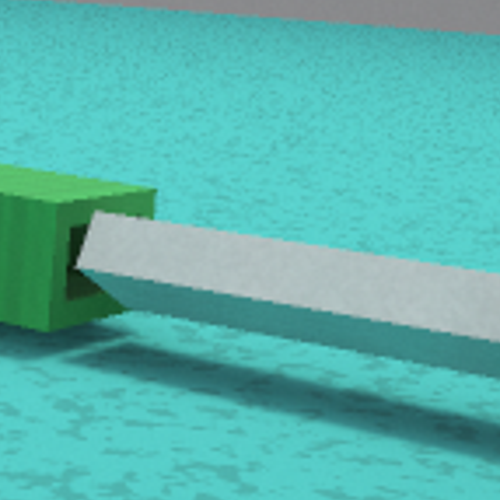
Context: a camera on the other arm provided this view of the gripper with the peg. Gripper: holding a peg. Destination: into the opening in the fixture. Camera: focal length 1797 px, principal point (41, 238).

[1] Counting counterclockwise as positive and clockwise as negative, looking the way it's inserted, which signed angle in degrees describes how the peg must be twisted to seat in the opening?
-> 28°
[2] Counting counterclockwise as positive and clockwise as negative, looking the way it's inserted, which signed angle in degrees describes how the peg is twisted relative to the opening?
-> -28°
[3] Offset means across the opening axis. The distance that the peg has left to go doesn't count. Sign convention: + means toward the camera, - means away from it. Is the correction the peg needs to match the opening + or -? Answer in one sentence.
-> The correction is -.
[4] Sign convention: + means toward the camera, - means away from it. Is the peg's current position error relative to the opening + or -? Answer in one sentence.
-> The error is +.
